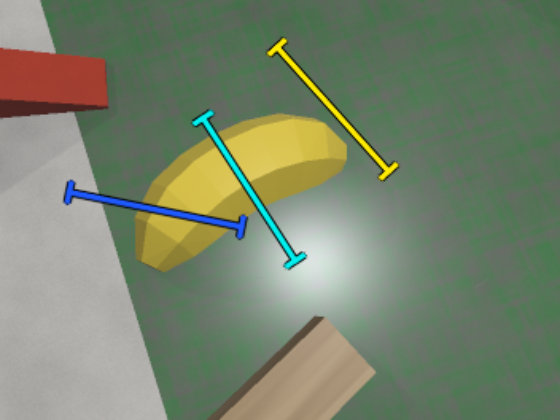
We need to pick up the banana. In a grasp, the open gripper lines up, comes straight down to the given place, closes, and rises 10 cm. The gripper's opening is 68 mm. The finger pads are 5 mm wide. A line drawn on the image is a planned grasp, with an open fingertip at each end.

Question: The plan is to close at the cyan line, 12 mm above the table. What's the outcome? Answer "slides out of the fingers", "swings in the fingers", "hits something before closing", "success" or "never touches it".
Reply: success
